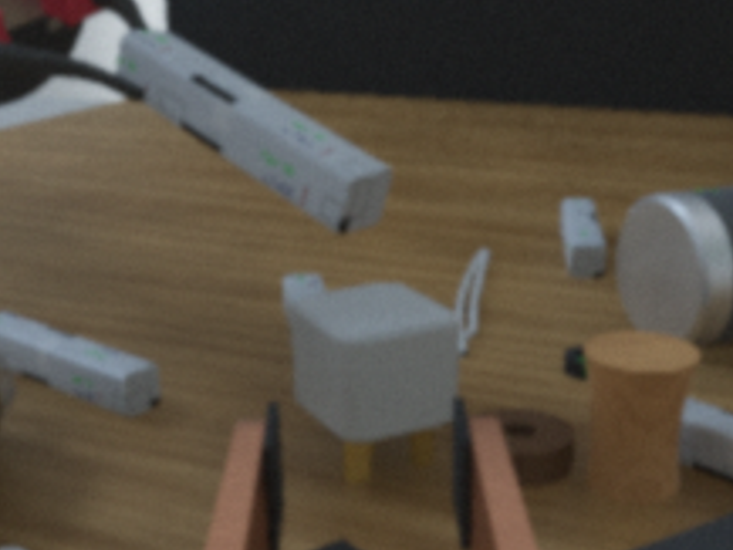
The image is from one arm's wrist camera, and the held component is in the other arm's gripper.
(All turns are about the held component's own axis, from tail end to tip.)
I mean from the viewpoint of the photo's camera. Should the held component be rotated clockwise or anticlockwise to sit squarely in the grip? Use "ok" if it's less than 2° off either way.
anticlockwise
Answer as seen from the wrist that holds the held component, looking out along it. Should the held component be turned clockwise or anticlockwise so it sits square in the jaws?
clockwise
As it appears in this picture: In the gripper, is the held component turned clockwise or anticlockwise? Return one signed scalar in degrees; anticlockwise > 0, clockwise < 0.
-16
